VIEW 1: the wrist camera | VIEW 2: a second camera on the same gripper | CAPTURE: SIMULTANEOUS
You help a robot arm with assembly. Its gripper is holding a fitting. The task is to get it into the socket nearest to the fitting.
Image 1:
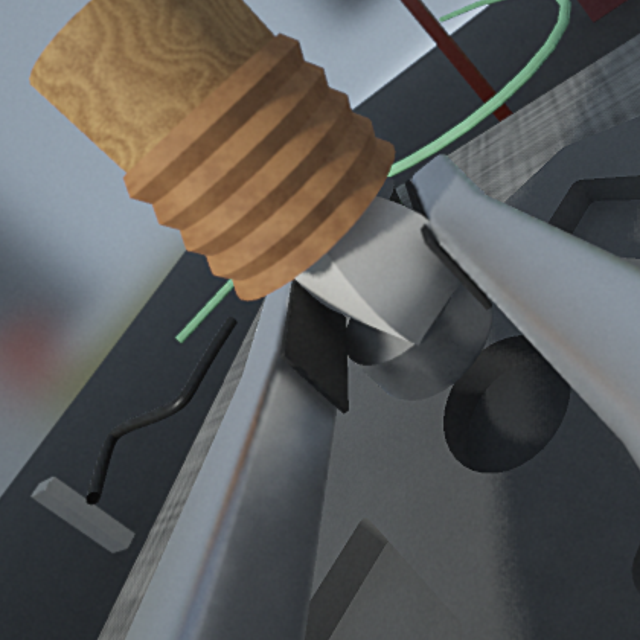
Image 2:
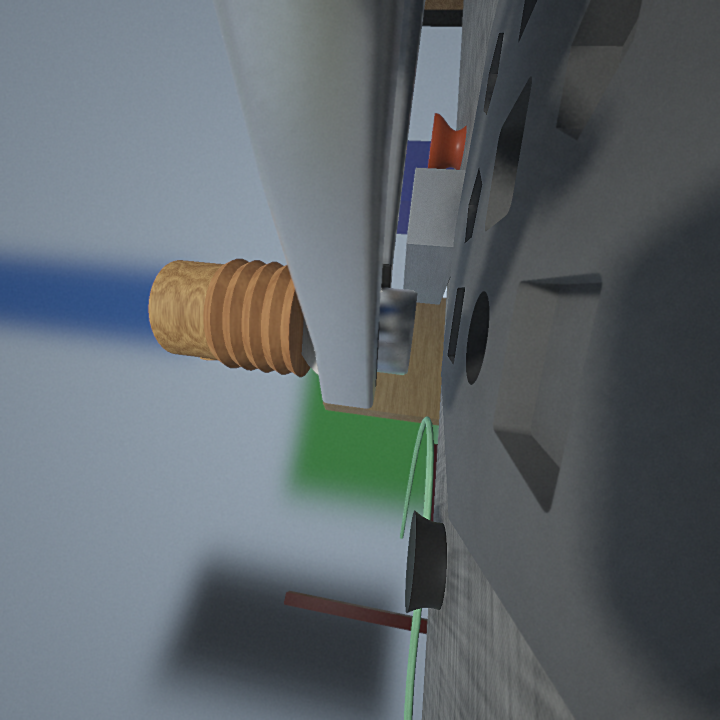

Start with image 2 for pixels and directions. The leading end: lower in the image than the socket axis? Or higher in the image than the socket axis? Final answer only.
Lower
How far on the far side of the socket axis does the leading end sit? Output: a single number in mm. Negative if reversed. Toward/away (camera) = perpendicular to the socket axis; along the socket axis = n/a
-0.9
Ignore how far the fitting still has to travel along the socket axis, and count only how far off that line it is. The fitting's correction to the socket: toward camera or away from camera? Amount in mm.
Away from camera, 0.9 mm.
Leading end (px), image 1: [435, 338]
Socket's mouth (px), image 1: [502, 398]
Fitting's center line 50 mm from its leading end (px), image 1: [276, 177]
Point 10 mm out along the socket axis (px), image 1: [475, 371]
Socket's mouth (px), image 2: [476, 338]
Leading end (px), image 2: [412, 333]
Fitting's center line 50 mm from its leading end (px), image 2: [280, 319]
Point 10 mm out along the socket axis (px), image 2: [448, 335]
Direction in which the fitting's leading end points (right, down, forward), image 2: [0.99, 0.12, -0.12]
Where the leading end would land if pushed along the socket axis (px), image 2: [476, 340]
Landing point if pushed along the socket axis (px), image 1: [498, 401]
